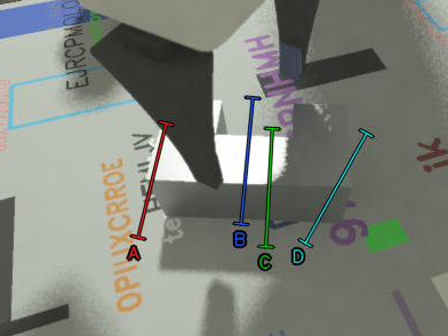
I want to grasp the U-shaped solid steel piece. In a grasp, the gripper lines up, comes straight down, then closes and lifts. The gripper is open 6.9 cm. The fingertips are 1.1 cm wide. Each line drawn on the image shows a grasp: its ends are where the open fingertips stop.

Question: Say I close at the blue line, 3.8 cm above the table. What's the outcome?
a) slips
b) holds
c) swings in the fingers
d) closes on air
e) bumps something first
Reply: d
